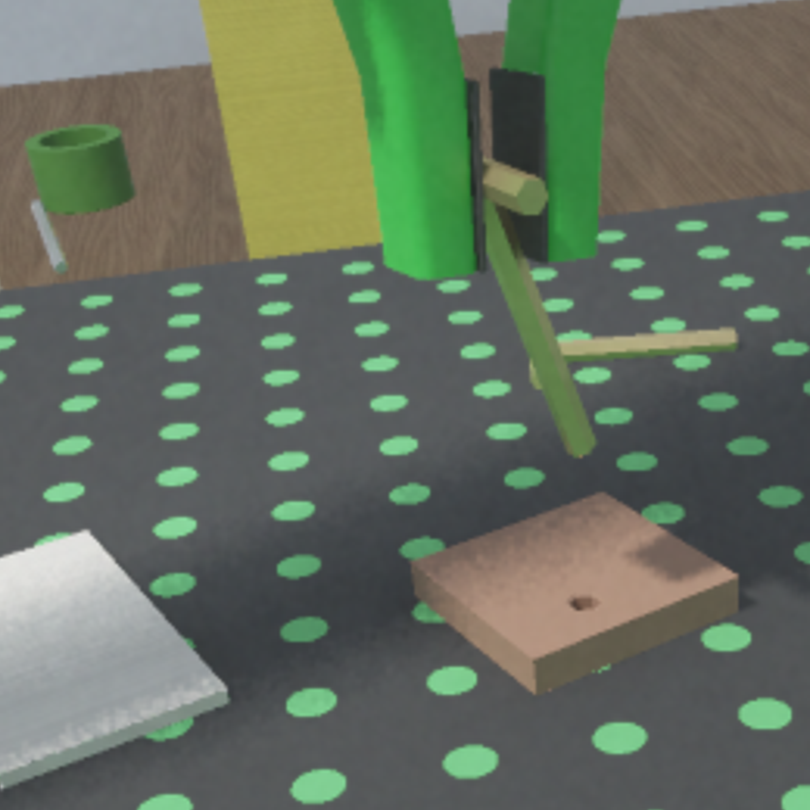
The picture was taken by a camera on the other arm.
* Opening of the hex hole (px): (584, 601)
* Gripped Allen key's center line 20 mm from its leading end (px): (544, 353)

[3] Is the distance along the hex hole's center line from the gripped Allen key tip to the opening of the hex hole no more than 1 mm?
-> No
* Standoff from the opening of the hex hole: 30.6 mm
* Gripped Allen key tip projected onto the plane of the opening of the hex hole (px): (591, 597)

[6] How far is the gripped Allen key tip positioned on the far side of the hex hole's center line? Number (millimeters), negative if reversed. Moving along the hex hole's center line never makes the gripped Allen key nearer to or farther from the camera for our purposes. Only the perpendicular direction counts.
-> 1.2

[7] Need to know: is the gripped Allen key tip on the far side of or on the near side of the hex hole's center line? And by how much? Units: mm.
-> Far side, 1.2 mm

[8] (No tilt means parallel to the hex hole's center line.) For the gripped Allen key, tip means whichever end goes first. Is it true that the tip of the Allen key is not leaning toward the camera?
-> Yes

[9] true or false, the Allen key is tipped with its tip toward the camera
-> false

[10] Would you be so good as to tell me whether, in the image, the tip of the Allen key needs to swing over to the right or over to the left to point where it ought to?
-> It needs to swing 16° over to the left.

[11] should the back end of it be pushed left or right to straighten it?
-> right

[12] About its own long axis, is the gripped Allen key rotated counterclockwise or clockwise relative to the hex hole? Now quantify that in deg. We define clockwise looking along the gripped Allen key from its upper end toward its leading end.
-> Unclear from this view: somewhere between 22° clockwise and 25° counterclockwise. I'd look again from closer, or from another side.
